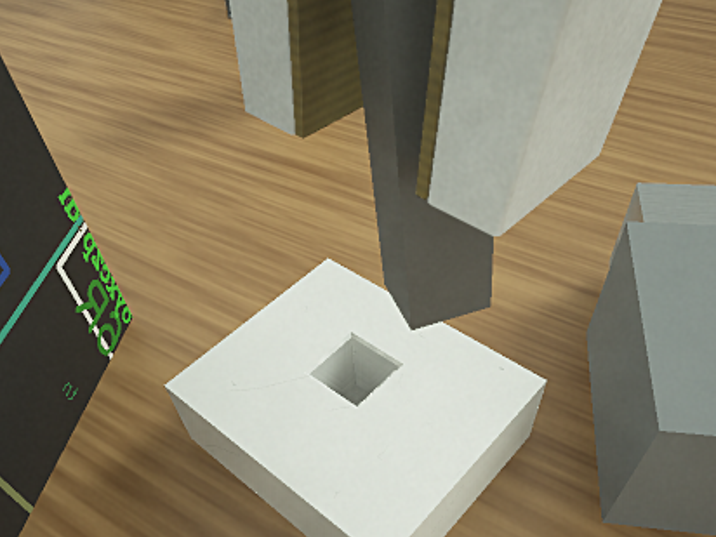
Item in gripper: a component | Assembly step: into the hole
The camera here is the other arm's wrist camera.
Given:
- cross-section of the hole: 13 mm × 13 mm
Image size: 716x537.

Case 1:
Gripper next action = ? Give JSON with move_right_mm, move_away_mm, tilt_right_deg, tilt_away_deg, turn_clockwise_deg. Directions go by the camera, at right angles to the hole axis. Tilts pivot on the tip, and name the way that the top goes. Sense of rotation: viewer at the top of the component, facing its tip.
{"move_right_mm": -14.3, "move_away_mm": 11.5, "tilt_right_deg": 4, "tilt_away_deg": -7, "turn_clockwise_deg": -31}
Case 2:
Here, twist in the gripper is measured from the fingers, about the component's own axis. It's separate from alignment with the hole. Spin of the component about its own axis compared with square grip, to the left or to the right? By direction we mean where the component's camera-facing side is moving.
left
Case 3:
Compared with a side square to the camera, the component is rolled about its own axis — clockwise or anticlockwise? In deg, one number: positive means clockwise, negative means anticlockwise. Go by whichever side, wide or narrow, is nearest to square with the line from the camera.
-20
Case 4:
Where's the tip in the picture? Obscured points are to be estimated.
[435, 295]
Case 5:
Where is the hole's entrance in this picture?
[353, 368]
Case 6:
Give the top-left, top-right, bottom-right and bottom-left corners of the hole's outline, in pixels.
[308, 372], [351, 334], [399, 364], [356, 404]
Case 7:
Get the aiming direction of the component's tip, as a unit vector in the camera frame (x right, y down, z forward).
[0.14, 0.67, 0.73]
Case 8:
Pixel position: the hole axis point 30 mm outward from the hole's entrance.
[342, 250]
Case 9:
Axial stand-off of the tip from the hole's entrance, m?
0.0304 m
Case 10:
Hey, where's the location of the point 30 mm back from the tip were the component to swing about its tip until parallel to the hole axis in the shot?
[448, 93]
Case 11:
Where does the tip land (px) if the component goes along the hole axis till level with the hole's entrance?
[427, 412]
